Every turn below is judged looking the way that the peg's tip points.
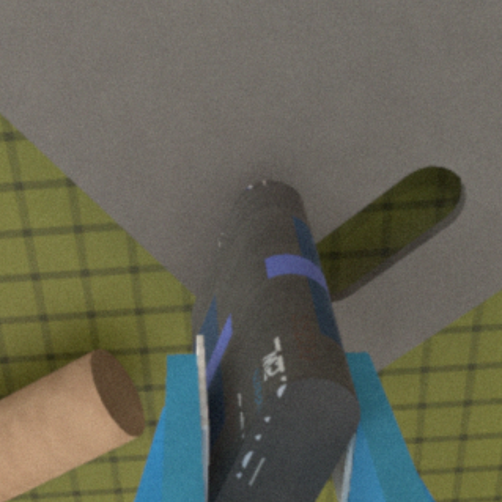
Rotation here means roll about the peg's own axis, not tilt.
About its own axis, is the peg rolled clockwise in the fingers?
yes
